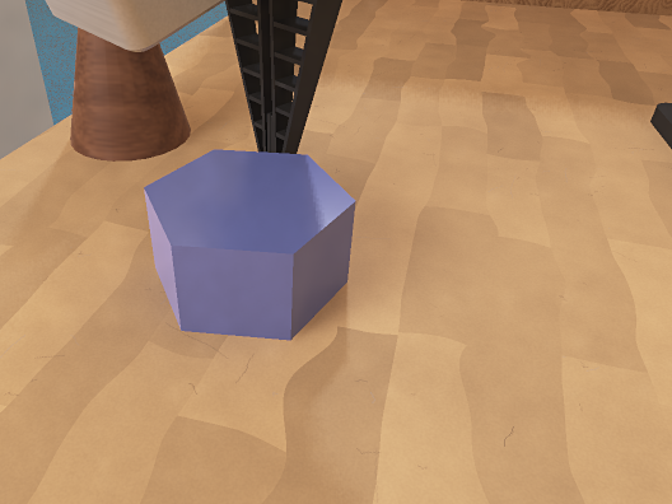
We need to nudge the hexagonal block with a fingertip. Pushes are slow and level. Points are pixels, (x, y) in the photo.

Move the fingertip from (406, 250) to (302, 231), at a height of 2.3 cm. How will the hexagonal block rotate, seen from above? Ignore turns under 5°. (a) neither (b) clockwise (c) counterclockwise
a
